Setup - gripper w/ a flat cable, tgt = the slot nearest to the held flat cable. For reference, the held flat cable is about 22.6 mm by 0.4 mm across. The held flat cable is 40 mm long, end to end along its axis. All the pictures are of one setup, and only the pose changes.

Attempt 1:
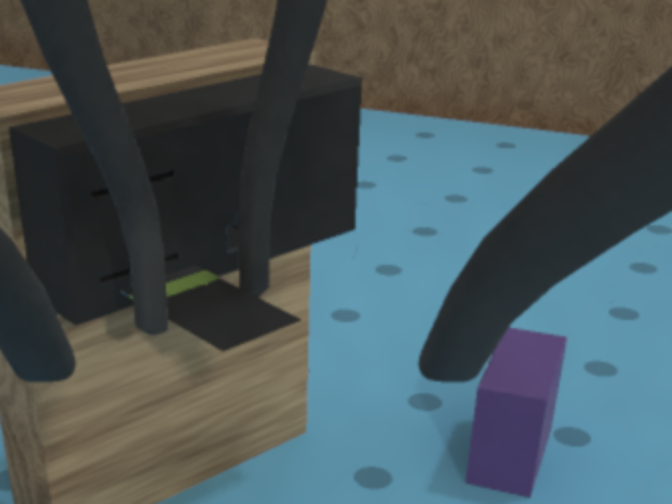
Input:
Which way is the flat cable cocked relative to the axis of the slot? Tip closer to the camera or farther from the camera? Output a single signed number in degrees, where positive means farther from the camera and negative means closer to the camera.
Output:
0.0
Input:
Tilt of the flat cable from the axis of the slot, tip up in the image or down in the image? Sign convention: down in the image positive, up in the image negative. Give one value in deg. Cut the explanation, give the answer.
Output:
0.0
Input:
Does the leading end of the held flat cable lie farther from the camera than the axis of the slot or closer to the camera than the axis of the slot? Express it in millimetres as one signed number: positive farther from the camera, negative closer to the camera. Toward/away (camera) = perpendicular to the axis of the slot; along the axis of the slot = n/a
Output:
0
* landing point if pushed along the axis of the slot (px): (140, 268)

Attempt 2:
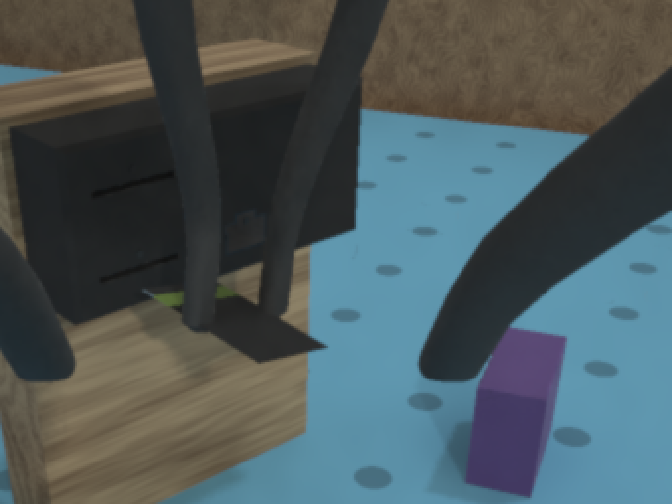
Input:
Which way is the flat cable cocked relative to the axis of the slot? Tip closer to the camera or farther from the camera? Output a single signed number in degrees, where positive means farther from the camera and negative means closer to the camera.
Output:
-6.4
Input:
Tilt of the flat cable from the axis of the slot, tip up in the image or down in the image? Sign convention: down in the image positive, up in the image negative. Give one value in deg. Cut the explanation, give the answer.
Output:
-2.1
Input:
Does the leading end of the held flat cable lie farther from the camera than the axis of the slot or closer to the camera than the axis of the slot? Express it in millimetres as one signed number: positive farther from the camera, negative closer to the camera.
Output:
+2
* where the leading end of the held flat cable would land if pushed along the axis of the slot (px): (146, 267)

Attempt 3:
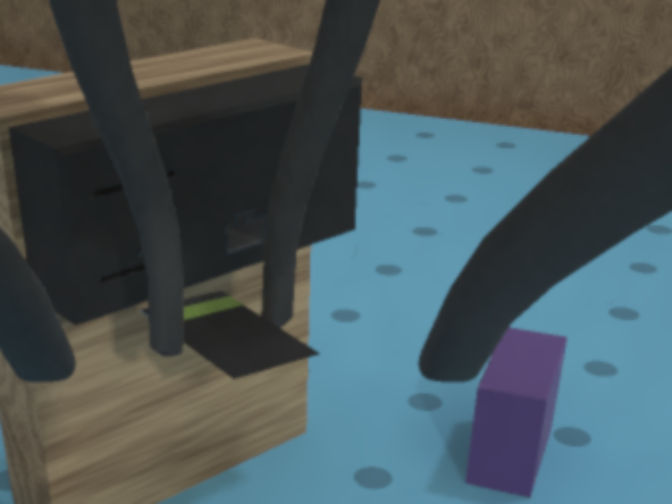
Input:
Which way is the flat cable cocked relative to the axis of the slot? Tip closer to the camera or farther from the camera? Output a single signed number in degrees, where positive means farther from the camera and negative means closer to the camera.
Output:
+4.0
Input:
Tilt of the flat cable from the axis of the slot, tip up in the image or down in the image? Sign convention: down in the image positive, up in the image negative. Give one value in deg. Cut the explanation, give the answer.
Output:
-3.1
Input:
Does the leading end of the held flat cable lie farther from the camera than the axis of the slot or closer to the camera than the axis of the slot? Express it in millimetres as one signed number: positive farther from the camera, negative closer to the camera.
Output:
+2
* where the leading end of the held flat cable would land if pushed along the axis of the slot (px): (140, 277)
